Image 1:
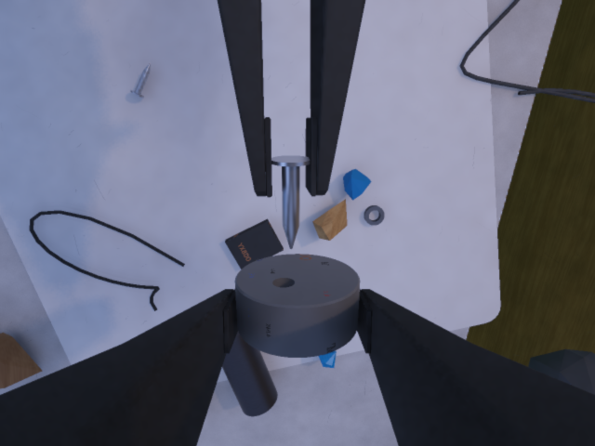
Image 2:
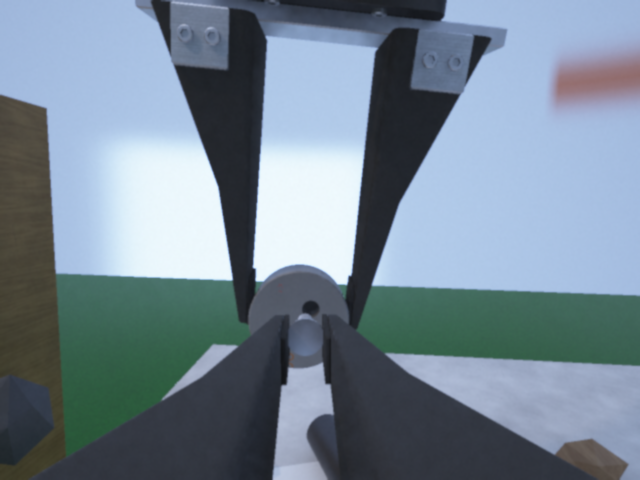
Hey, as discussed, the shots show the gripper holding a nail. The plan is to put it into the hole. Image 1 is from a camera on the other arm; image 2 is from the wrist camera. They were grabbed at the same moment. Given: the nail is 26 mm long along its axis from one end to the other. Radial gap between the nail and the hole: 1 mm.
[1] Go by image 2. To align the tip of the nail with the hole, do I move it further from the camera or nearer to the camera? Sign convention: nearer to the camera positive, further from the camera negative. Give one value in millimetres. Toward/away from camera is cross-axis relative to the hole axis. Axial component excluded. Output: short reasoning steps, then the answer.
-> Image 2: tip at (305, 315), hole at (310, 309)
Image 1: tip at (291, 248), hole at (283, 282)
Let g be the gap along the axis, d the offset away from image 2's camera, and s the offset to the right in image 2
s ≈ -2.2 mm
In image 2 it looks 2.2 mm out along the axis: 0.29 g + 0.96 d + 0.02 s = 2.2
In image 1 it looks 9.8 mm out along the axis: 0.9 g + 0.43 d - 0.03 s = 9.8
Solving: g = 11.3 mm, d = -1.1 mm
Final answer: -1.1

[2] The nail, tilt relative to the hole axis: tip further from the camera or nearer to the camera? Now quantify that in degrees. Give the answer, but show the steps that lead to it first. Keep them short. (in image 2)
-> Tip at (305, 315)
20 mm back along its center line: (305, 331)
If it were straight, that would be at (305, 335)
The difference has a component of 4.6 px nearer to the camera
At about 3.12 px/mm, that's 4.6 / 3.12 = 1.5 mm
Its back end leans asin(1.5 / 20) = 4° that way, so its tip points further from the camera
Final answer: further, 4°

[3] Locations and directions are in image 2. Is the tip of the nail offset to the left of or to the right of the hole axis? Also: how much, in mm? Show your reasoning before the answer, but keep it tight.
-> Tip at (305, 315), hole at (310, 309)
Gap along the axis ≈ 11.3 mm
Pushed straight in, it lands at (305, 306)
Its miss has a component of 5.7 px to the left
Scale that way ≈ 2.56 px/mm
Offset = 5.7 / 2.56 = 2.2 mm
Final answer: left, 2.2 mm

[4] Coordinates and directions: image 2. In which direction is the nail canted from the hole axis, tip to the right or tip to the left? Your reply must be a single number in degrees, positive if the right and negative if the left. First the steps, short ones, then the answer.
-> Tip at (305, 315)
20 mm back along its center line: (305, 331)
If it were straight, that would be at (305, 335)
The difference has a component of 0.4 px to the right
At about 3.24 px/mm, that's 0.4 / 3.24 = 0.1 mm
Its back end leans asin(0.1 / 20) = 0° that way
Final answer: 0
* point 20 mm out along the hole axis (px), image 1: (282, 219)
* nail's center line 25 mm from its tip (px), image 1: (290, 164)
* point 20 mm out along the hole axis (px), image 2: (311, 326)
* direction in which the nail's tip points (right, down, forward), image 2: [-0.04, -0.04, 1.00]
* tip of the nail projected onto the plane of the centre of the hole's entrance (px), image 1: (291, 283)

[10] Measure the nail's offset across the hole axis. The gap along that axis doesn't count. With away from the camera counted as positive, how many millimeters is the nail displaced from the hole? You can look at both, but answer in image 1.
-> -1.0 mm

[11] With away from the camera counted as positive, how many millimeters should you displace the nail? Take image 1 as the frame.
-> 1.0 mm
